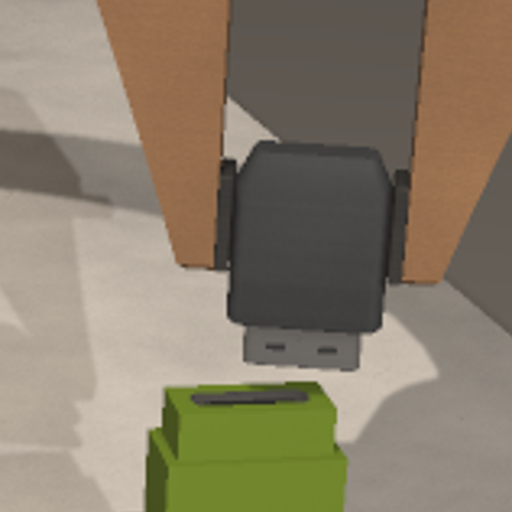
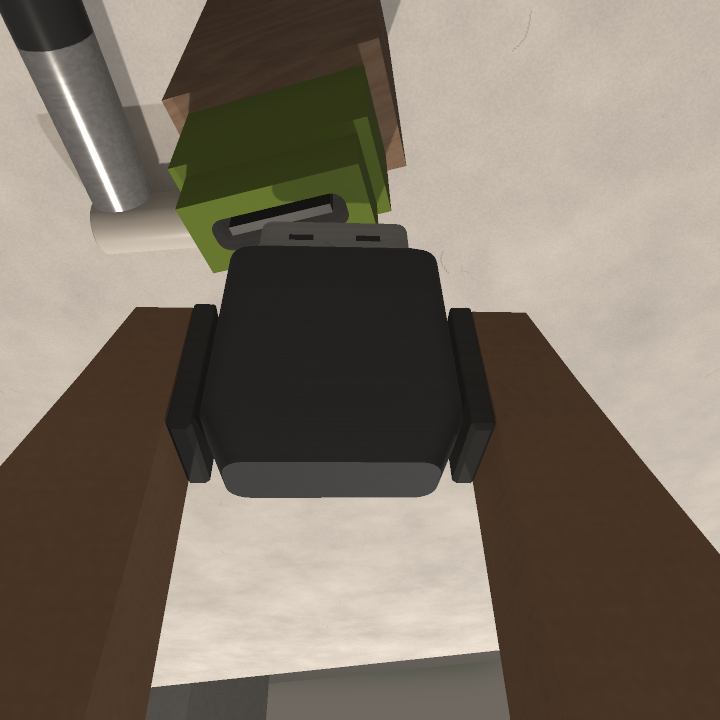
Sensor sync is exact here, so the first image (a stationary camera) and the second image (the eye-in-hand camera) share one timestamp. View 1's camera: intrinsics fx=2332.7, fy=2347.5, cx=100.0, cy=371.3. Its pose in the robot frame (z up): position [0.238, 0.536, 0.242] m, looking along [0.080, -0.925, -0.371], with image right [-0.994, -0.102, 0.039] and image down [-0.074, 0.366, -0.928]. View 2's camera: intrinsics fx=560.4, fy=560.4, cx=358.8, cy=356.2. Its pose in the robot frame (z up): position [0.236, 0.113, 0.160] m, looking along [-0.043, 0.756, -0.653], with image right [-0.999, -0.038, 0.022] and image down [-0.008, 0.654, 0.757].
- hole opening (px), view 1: [250, 397]
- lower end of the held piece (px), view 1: [300, 363]
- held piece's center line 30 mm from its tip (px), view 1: [313, 194]
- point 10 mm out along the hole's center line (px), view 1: [253, 343]
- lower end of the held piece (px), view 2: [334, 236]
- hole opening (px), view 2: [279, 223]
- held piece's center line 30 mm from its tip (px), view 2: [332, 413]
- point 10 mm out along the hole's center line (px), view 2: [274, 266]
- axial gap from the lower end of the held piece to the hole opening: 6 mm
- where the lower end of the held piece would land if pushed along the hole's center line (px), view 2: [335, 210]
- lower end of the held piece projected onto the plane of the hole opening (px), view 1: [298, 396]

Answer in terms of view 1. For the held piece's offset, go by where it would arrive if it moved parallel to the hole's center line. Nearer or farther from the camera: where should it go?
nearer

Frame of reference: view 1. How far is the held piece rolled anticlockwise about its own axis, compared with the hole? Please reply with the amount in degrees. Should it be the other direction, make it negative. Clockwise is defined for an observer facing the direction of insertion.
-17

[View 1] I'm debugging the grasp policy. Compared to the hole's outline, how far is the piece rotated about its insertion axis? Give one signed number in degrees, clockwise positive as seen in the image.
17°

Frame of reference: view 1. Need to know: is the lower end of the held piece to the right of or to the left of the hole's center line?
right

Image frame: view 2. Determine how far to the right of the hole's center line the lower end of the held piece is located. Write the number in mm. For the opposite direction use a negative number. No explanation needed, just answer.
8

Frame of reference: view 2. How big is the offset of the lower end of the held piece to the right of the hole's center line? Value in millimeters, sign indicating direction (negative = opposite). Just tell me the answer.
8
